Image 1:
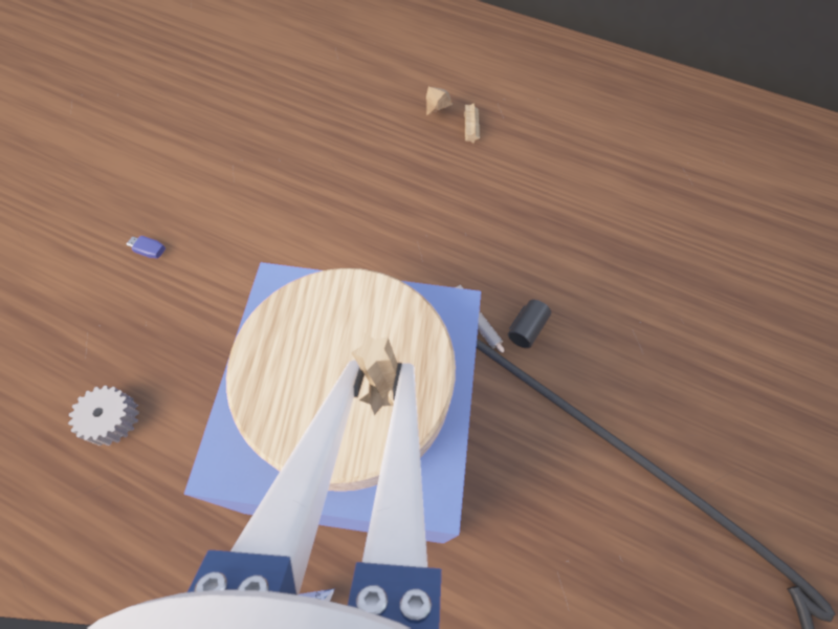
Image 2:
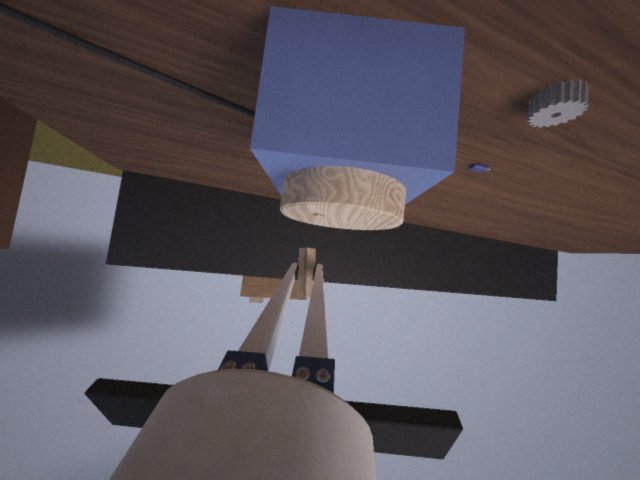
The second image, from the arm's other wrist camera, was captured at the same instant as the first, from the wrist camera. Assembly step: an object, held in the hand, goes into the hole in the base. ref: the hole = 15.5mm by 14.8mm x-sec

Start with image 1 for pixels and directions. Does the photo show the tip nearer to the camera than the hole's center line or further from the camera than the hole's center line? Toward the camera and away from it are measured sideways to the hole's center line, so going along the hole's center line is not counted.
nearer
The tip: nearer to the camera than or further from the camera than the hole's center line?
nearer
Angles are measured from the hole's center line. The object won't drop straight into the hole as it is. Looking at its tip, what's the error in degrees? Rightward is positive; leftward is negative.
+6°
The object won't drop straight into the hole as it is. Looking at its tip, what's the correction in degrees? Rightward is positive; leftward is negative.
-6°
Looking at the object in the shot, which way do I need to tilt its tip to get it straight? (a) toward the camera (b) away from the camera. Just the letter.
a
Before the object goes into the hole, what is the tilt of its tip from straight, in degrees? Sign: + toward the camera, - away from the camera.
-3°
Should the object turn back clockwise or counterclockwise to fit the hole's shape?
counterclockwise
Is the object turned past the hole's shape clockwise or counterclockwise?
clockwise
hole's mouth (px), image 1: [377, 397]
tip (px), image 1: [387, 381]
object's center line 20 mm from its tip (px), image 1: [379, 365]
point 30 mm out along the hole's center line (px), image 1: [374, 372]
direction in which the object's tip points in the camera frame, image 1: [0.07, 0.39, 0.92]
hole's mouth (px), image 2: [318, 214]
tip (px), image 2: [307, 248]
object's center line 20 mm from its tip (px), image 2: [306, 275]
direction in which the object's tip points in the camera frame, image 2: [0.03, -0.99, 0.15]
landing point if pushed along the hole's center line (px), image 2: [311, 213]
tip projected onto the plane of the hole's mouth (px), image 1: [388, 403]
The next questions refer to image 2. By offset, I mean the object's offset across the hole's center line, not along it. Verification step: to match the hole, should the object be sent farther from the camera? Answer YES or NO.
YES
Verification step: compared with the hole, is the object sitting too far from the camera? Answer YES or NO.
NO
